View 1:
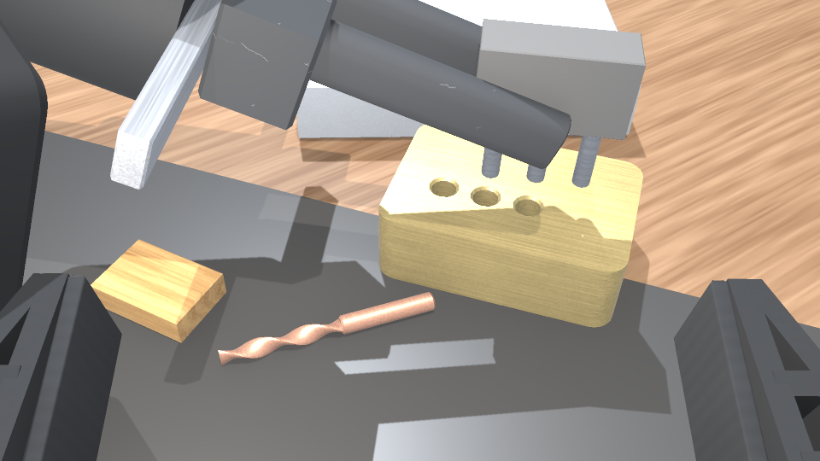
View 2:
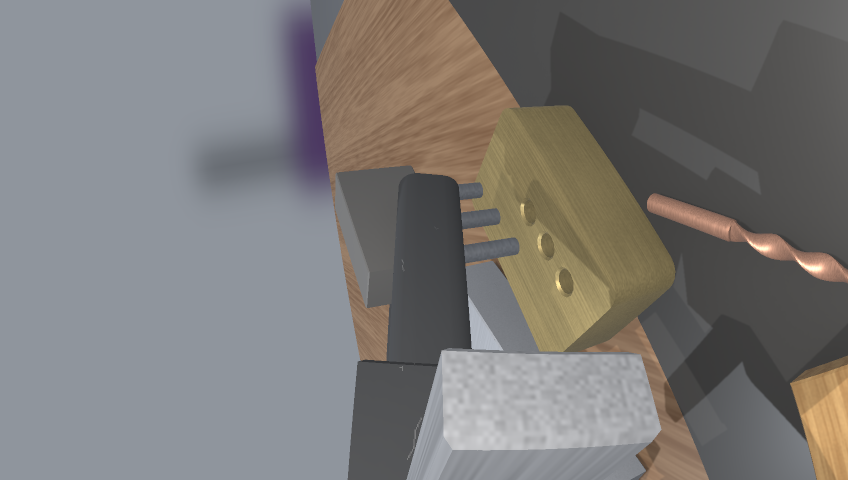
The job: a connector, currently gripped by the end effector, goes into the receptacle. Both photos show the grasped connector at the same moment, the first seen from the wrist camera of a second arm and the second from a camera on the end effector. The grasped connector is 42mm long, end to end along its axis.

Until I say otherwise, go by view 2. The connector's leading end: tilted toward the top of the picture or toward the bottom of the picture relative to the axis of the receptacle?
down
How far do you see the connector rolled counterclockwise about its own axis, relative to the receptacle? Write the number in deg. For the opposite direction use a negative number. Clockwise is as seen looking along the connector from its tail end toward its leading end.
11
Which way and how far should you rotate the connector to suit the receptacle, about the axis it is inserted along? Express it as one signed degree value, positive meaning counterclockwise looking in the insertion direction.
-11°
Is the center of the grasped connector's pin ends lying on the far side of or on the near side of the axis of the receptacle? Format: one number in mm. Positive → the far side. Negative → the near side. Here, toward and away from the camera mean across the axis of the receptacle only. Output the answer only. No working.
6
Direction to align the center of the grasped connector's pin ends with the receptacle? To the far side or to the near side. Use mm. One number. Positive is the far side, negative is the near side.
-6
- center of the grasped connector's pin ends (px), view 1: [535, 176]
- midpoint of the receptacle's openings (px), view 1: [485, 196]
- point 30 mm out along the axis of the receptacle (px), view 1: [495, 107]
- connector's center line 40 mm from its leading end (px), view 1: [560, 48]
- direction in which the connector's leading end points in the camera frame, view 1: [-0.04, 0.69, 0.72]
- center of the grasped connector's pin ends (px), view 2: [496, 216]
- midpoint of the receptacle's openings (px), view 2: [545, 245]
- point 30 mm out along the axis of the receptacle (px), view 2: [448, 266]
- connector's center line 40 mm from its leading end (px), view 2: [357, 234]
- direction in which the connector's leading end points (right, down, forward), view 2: [0.94, -0.13, 0.32]
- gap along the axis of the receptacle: 10 mm
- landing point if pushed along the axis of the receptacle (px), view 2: [527, 211]
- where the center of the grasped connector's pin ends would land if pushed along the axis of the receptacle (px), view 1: [530, 205]
